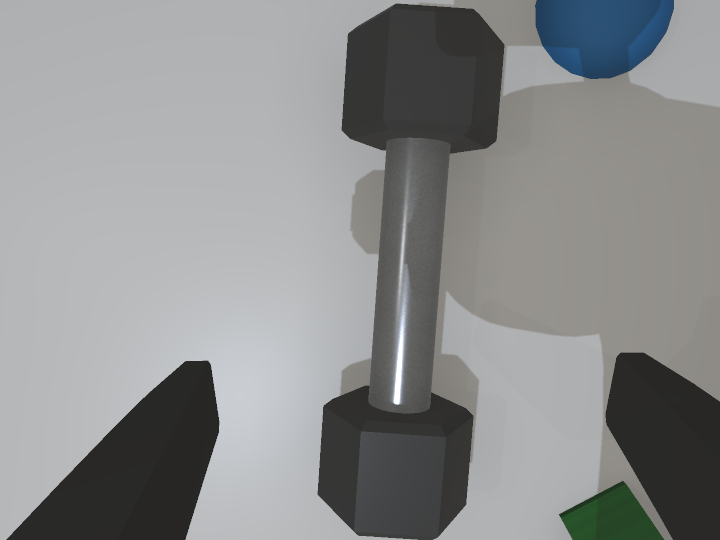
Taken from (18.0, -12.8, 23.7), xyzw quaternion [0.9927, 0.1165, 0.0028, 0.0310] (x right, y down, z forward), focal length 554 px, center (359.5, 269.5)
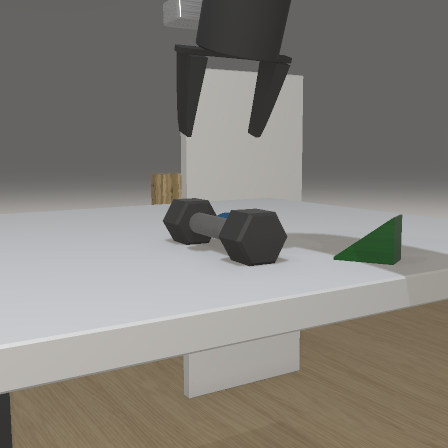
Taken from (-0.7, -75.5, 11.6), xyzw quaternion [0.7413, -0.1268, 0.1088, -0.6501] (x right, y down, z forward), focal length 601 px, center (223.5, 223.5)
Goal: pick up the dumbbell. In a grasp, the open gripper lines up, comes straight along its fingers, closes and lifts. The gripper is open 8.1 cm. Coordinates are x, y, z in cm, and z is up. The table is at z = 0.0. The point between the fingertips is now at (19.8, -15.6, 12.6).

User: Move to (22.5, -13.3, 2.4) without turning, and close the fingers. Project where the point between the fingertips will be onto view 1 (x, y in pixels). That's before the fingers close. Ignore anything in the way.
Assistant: (471, 274)

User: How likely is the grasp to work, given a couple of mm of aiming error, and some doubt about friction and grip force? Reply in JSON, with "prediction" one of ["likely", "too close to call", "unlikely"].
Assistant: {"prediction": "too close to call"}

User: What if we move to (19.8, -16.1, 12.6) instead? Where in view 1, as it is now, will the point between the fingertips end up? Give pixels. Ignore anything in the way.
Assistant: (407, 412)

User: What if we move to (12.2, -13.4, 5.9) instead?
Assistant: (179, 213)

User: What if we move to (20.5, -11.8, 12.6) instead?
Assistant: (491, 217)
